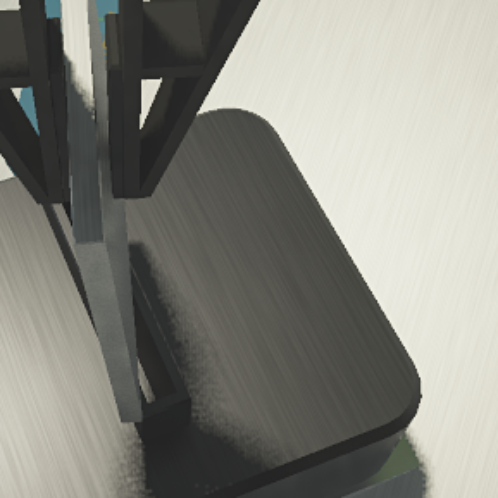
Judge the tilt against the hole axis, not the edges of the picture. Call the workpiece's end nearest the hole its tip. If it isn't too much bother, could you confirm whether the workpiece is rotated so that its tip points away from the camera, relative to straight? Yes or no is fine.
Yes

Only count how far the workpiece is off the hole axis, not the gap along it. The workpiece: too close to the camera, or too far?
Too close

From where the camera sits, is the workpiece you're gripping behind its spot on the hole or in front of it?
In front

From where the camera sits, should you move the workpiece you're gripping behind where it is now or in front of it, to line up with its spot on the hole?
Behind

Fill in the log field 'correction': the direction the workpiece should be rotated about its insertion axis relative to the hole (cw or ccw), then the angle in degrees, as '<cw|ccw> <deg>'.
ccw 18

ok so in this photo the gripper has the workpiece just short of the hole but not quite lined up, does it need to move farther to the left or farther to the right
farther to the left

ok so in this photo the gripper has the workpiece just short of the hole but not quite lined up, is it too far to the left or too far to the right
too far to the right

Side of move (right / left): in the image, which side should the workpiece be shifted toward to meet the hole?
Left

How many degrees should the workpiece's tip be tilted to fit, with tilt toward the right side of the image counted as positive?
-3°

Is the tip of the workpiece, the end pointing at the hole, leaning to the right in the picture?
Yes

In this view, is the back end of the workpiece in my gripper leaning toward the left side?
Yes
